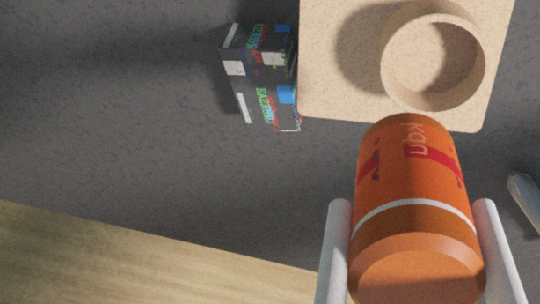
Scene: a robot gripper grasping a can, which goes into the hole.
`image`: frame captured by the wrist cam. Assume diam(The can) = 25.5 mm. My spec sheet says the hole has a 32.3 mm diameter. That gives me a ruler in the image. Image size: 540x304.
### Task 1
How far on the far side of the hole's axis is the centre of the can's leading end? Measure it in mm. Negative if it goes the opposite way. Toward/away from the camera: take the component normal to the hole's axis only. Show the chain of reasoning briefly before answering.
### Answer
Leading end at (406, 149), hole at (436, 69)
Gap along the axis ≈ 31.4 mm
Pushed straight in, it lands at (401, 95)
Its miss has a component of 19.5 px further from the camera
Scale that way ≈ 2.7 px/mm
Offset = 19.5 / 2.7 = 7.2 mm
Answer: 7.2

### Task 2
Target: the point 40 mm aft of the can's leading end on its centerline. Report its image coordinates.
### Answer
(415, 273)

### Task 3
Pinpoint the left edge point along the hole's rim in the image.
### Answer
(387, 77)

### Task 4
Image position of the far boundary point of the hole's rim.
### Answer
(442, 111)

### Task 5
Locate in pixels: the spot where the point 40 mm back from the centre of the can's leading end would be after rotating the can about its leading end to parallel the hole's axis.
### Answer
(416, 273)

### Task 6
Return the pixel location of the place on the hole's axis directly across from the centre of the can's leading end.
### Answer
(449, 119)
